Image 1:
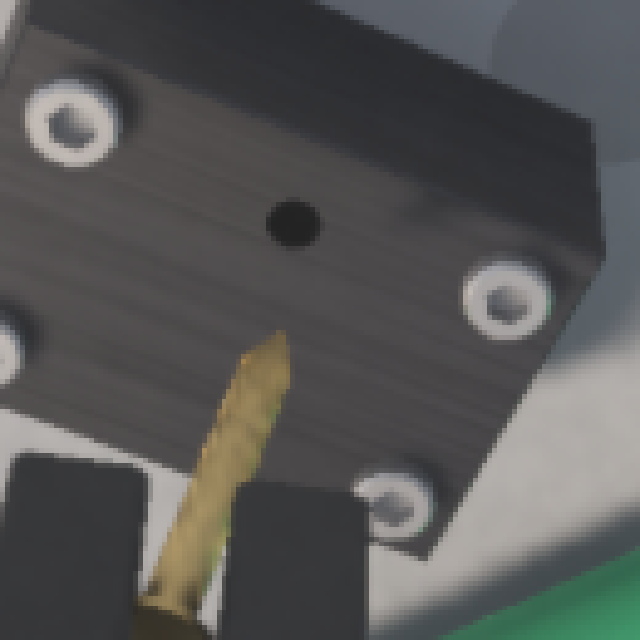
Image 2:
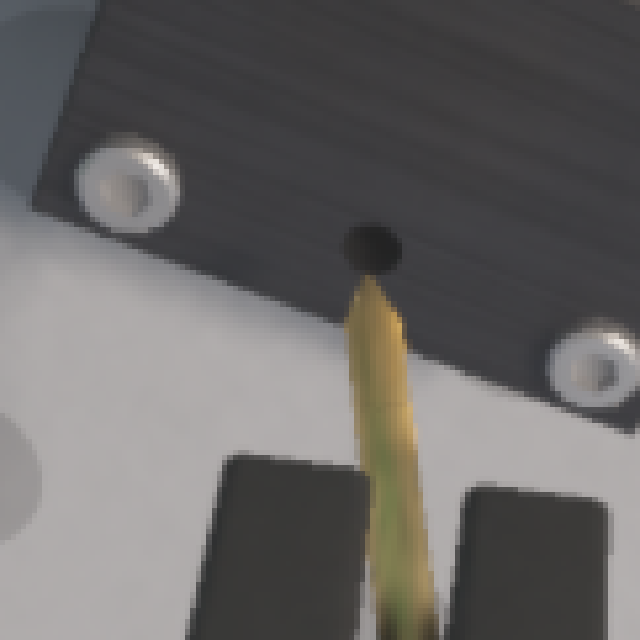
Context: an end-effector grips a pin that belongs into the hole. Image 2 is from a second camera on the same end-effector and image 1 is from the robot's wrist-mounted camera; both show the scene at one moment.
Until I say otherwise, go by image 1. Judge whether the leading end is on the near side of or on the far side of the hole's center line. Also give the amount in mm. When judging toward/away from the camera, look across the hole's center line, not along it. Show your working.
Image 1: leading end at (280, 334), hole at (294, 224)
Image 2: leading end at (367, 277), hole at (372, 249)
Let g be the gap along the axis, d the offset away from image 1's camera, and s the offset to the right in image 1
s ≈ -0.3 mm
In image 1 it looks 7.8 mm out along the axis: 0.51 g + 0.86 d = 7.8
In image 2 it looks 1.8 mm out along the axis: 0.54 g - 0.83 d + 0.08 s = 1.8
Solving: g = 9.1 mm, d = 3.7 mm
Answer: far side, 3.7 mm
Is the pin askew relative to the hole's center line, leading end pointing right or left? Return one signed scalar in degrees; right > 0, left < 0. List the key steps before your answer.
Leading end at (280, 334)
30 mm back along its center line: (185, 567)
If it were straight, that would be at (259, 599)
The difference has a component of 76.0 px left
At about 16.27 px/mm, that's 76.0 / 16.27 = 4.7 mm
Its back end leans asin(4.7 / 30) = 9° that way, so its leading end points right
Answer: 9
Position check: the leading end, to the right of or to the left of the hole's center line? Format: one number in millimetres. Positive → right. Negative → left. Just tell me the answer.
-0.3
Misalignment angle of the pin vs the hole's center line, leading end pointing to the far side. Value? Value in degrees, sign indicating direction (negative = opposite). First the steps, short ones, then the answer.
Leading end at (280, 334)
30 mm back along its center line: (185, 567)
If it were straight, that would be at (259, 599)
The difference has a component of 21.2 px to the near side
At about 12.57 px/mm, that's 21.2 / 12.57 = 1.7 mm
Its back end leans asin(1.7 / 30) = 3° that way, so its leading end points to the far side
Answer: 3
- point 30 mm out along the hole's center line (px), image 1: (275, 466)
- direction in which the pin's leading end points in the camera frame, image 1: [0.11, -0.59, 0.80]
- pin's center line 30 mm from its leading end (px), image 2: (403, 592)
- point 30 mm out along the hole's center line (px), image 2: (329, 519)
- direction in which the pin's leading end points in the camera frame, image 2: [-0.18, -0.72, 0.68]
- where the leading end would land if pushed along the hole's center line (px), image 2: (378, 204)
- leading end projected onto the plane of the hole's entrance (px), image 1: (286, 267)
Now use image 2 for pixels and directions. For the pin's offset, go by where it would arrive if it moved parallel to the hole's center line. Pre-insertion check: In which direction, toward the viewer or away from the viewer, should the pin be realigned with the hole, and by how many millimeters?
Away from the viewer, 3.7 mm
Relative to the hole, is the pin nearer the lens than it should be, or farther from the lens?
Nearer
